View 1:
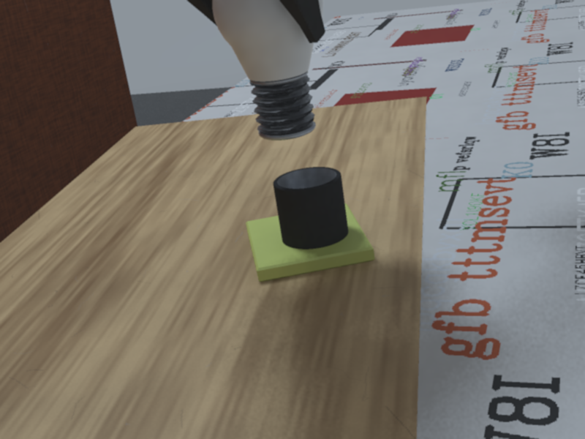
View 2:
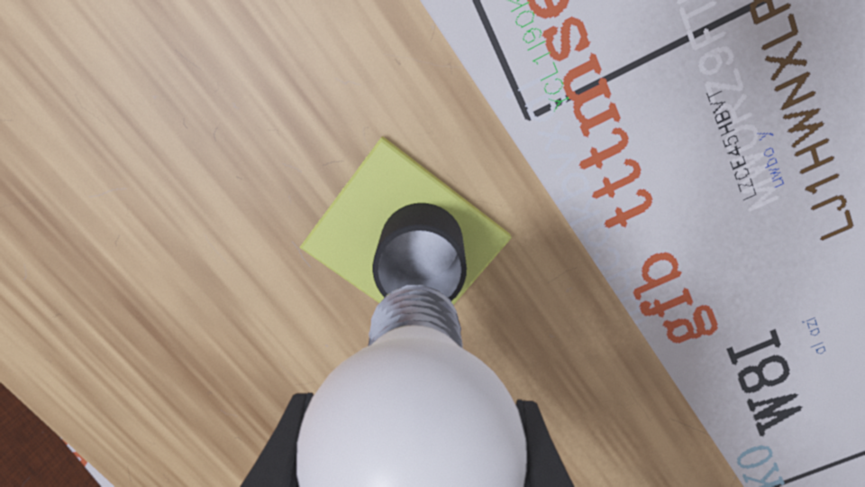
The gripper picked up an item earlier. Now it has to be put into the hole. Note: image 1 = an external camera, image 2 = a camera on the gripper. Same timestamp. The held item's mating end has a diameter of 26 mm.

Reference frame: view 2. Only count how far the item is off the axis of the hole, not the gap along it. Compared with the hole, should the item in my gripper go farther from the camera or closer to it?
It should go closer to the camera.
